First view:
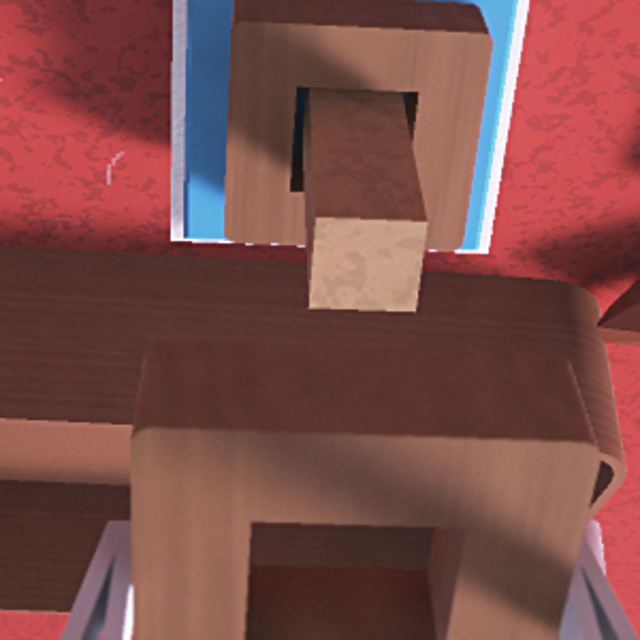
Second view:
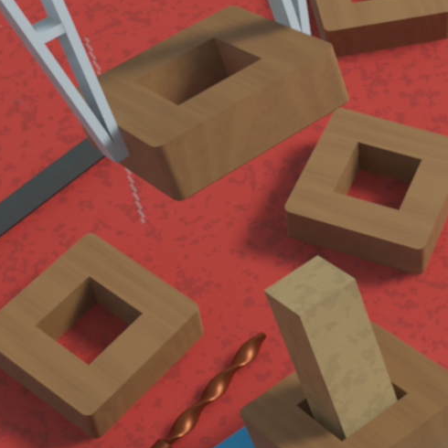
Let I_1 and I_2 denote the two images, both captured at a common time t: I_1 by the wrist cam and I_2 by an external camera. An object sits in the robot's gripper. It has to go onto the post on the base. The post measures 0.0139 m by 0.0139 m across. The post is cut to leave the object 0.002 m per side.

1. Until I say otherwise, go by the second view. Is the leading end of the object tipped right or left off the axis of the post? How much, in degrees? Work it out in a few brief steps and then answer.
Leading end at (217, 122)
10 mm back along its center line: (199, 76)
If it were straight, that would be at (199, 76)
The difference has a component of 0.0 px left
At about 5.52 px/mm, that's 0.0 / 5.52 = 0.0 mm
Its back end leans asin(0.0 / 10) = 0° that way
Answer: 0°
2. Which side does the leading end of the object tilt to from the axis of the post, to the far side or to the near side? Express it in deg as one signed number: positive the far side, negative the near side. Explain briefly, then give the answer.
Leading end at (217, 122)
10 mm back along its center line: (199, 76)
If it were straight, that would be at (199, 76)
The difference has a component of 0.0 px to the far side
At about 2.25 px/mm, that's 0.0 / 2.25 = 0.0 mm
Its back end leans asin(0.0 / 10) = 0° that way
Answer: 0
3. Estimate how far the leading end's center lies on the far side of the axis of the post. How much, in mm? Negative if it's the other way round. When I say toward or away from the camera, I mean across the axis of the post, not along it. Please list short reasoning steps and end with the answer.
The second view: leading end at (217, 122), post at (308, 284)
The first view: leading end at (343, 500), post at (367, 265)
Let g be the gap along the axis, d the offset away from the second view's camera, and s the offset to the right in the second view
s ≈ -5.4 mm
In the second view it looks 34.3 mm out along the axis: 0.83 g + 0.56 d + 0.01 s = 34.3
In the first view it looks 21.8 mm out along the axis: 0.58 g - 0.69 d + 0.43 s = 21.8
Solving: g = 41.5 mm, d = -0.1 mm
Answer: -0.1
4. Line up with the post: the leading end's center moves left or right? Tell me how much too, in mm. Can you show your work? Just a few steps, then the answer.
Leading end at (217, 122), post at (308, 284)
Gap along the axis ≈ 41.5 mm
Pushed straight on, it lands at (283, 294)
Its miss has a component of 27.0 px left
Scale that way ≈ 4.96 px/mm
Offset = 27.0 / 4.96 = 5.4 mm
Answer: Right, 5.4 mm
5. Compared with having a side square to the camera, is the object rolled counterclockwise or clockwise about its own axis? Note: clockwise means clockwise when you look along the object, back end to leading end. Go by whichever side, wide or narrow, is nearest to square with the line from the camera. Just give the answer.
Counterclockwise
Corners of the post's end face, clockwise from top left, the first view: (315, 217), (427, 221), (415, 312), (308, 307)
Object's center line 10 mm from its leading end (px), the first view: (349, 586)
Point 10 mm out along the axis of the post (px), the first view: (372, 314)
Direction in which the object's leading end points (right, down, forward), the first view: [-0.02, -0.48, 0.88]
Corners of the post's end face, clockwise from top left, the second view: (263, 290), (317, 255), (354, 278), (299, 315)
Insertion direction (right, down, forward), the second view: [0.25, 0.82, 0.52]
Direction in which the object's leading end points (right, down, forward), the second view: [0.25, 0.82, 0.52]
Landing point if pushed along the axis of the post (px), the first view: (327, 252)
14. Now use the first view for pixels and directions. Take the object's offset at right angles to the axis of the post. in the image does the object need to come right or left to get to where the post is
right
